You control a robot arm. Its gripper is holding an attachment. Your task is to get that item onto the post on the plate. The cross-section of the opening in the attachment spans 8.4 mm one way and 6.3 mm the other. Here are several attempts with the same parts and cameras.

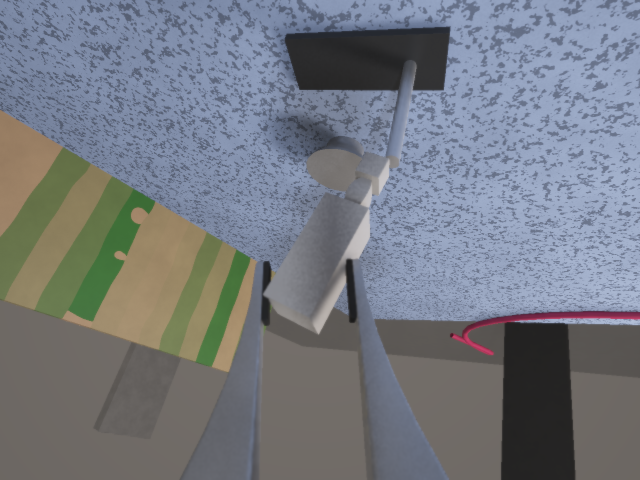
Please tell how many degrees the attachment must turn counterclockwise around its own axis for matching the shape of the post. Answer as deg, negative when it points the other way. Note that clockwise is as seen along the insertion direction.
3.5
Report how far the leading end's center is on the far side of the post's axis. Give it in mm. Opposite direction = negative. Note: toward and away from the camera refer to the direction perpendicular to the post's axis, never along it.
1.1
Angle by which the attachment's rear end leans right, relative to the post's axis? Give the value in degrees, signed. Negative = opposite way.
-14.8
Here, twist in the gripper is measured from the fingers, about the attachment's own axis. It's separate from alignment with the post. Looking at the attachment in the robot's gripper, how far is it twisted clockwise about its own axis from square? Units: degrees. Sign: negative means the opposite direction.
-9.3
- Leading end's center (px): (377, 164)
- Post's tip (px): (391, 162)
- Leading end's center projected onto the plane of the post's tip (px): (378, 161)

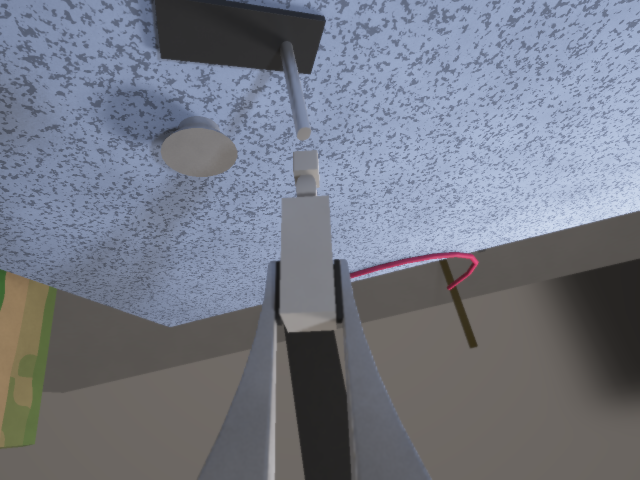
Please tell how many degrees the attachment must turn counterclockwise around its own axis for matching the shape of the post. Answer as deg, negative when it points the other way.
-18.1
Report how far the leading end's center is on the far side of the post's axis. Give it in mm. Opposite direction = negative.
3.6
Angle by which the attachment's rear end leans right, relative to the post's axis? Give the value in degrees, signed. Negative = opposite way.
-7.9
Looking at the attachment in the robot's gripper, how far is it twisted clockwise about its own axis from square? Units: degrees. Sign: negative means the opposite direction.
-3.2
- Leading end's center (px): (306, 160)
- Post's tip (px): (304, 133)
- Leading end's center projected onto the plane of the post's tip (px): (302, 140)

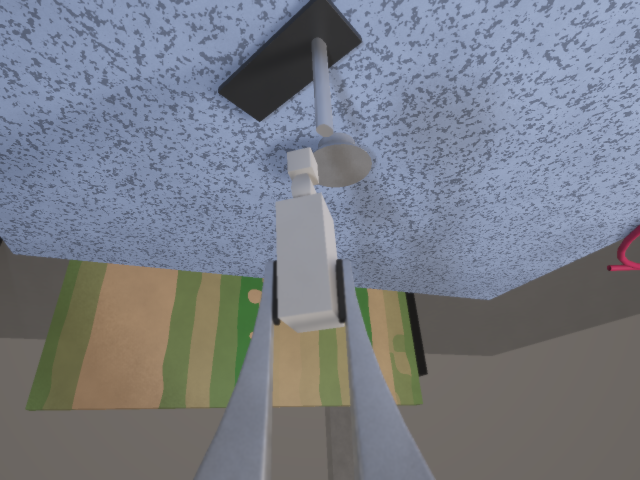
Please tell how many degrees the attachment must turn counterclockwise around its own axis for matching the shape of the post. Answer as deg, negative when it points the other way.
27.3
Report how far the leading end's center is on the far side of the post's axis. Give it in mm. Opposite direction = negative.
7.8
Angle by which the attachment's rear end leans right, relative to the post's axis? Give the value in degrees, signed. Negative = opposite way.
1.6
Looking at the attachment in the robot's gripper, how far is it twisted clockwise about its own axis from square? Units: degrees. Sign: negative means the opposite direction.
-14.2
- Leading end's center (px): (302, 158)
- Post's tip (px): (324, 130)
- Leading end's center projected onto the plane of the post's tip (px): (302, 145)

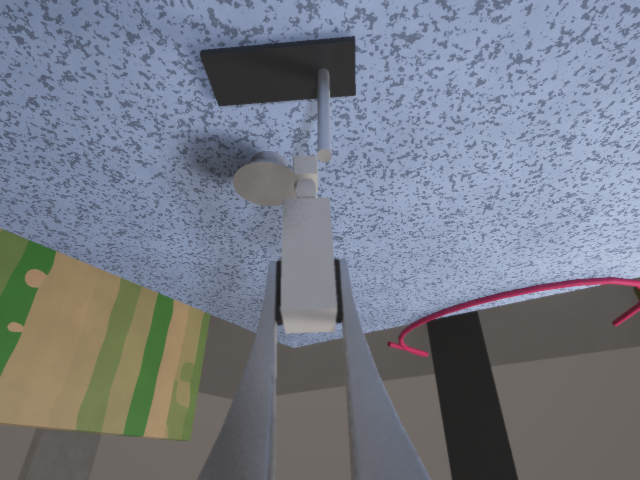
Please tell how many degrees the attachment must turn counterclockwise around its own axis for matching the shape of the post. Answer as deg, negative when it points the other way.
5.2
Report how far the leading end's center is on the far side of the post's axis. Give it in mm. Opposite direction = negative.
3.6
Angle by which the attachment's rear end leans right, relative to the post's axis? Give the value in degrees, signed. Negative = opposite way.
2.1
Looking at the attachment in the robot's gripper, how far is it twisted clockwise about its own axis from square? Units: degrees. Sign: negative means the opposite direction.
0.1
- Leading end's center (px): (305, 165)
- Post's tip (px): (324, 155)
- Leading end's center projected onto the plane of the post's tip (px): (305, 161)

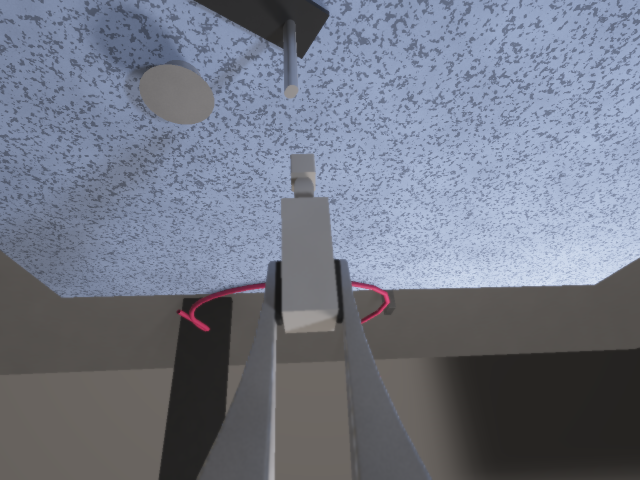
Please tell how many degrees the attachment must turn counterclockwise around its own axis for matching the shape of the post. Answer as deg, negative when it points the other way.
-31.1
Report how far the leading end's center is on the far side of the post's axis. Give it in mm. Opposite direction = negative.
3.4
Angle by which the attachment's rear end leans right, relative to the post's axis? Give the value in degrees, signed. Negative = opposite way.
0.0
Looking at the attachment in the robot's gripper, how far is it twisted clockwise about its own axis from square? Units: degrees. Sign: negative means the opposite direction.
1.4
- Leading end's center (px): (302, 163)
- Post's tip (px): (291, 91)
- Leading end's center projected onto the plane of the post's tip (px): (299, 97)

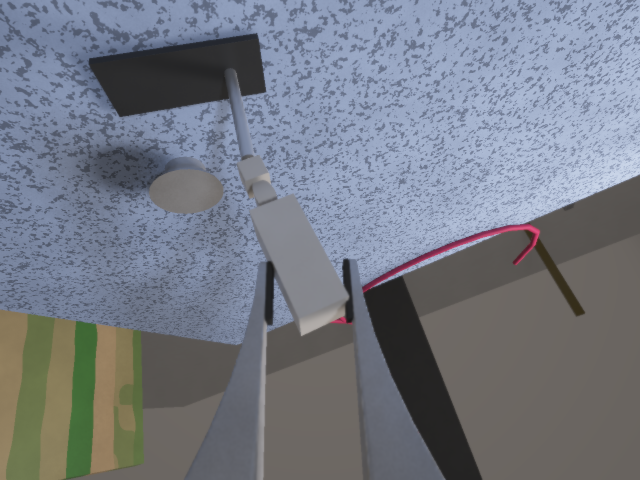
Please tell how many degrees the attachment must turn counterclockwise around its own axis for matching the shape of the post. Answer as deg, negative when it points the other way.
0.0
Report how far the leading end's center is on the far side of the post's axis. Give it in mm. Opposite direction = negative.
0.3
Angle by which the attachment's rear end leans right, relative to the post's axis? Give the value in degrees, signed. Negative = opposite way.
11.3
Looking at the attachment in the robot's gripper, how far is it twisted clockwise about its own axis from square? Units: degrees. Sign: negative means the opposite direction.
0.4
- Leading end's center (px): (249, 167)
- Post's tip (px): (248, 160)
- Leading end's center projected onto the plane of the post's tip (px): (248, 161)

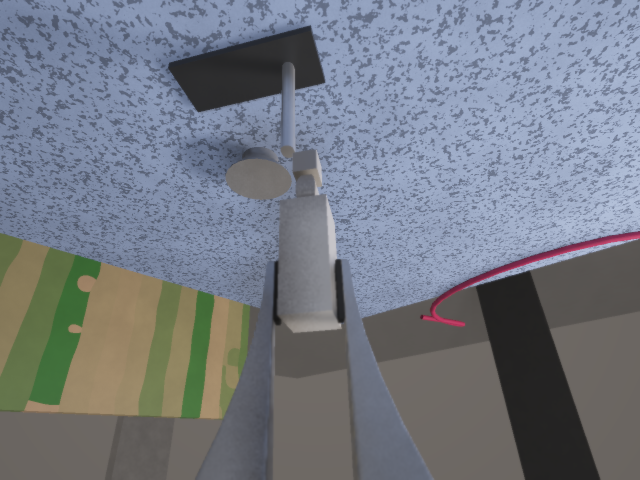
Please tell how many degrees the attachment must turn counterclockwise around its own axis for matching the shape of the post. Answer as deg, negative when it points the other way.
3.3
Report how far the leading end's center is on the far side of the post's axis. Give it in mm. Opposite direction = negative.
-2.4
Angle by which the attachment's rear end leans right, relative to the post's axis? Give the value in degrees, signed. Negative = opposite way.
0.1
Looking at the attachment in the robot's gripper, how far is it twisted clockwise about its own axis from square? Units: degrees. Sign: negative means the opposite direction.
-10.7
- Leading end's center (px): (307, 160)
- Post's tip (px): (287, 151)
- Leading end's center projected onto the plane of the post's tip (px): (307, 147)

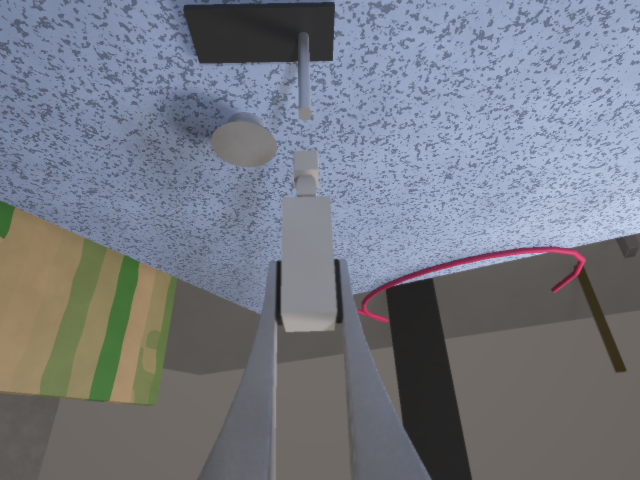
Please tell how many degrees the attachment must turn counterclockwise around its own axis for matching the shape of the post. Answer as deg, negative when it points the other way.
0.0
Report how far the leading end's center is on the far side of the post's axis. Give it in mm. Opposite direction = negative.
0.0
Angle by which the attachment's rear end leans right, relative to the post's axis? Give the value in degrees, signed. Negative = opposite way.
0.0
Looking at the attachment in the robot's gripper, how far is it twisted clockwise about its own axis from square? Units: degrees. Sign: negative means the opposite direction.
0.0
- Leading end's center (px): (305, 160)
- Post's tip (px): (304, 114)
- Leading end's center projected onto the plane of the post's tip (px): (304, 114)
